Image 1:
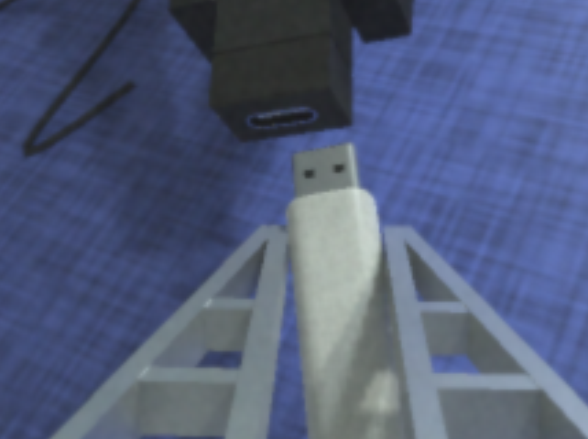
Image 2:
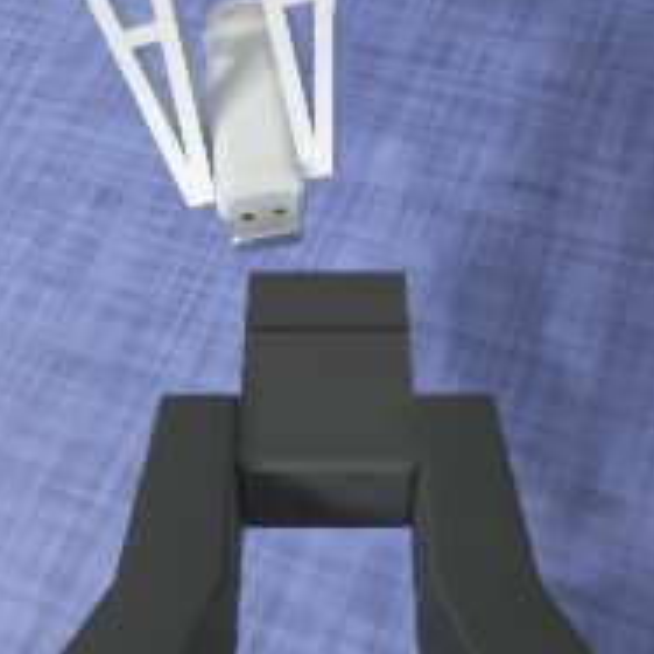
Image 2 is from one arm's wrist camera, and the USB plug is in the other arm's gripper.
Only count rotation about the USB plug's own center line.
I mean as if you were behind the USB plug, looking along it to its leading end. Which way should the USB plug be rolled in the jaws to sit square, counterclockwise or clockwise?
Clockwise
